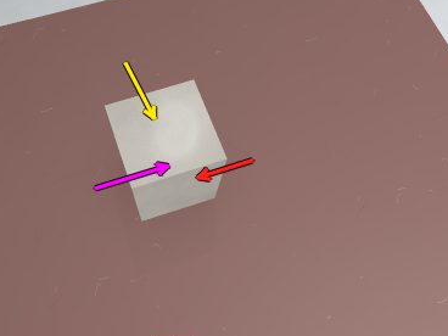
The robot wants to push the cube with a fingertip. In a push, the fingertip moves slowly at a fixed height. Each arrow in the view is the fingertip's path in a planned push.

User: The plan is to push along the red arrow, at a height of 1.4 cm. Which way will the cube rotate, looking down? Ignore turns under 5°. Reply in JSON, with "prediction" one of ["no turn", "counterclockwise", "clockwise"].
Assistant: {"prediction": "clockwise"}
